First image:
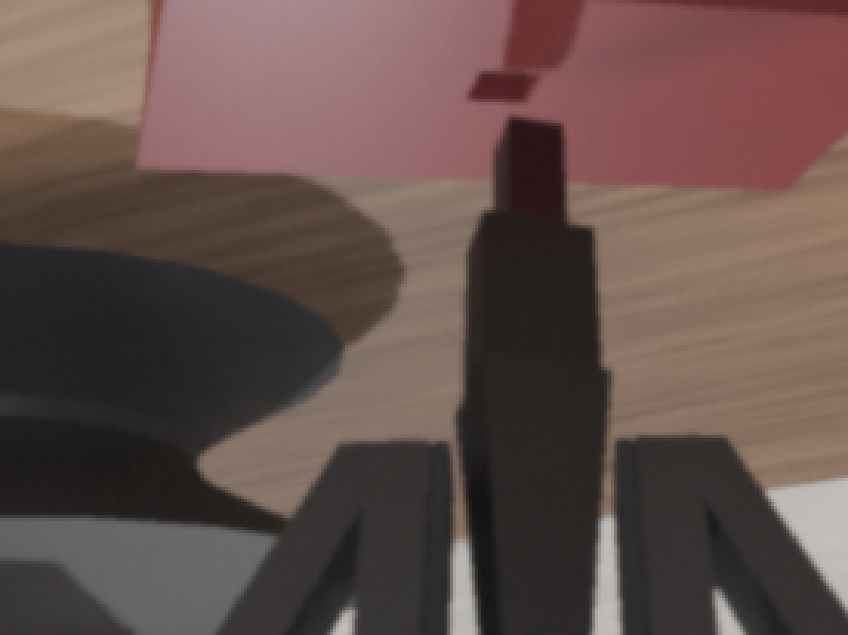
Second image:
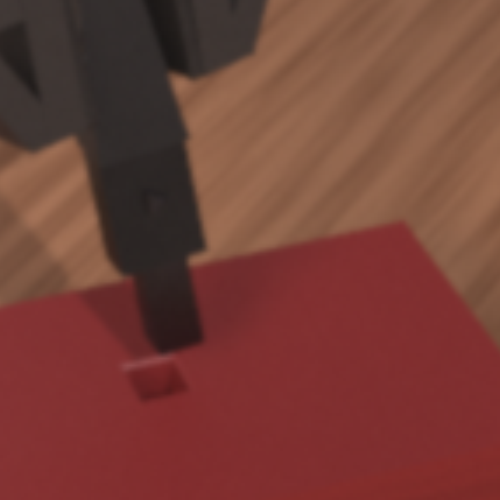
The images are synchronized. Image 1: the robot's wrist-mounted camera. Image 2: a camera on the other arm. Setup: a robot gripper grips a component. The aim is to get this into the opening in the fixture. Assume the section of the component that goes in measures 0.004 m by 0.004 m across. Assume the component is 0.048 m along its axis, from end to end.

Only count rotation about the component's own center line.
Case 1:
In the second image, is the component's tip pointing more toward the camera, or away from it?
Away

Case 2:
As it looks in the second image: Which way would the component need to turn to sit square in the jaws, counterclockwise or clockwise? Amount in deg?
Counterclockwise, 16°

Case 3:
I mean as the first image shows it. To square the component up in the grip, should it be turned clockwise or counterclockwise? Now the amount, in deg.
Counterclockwise, 16°
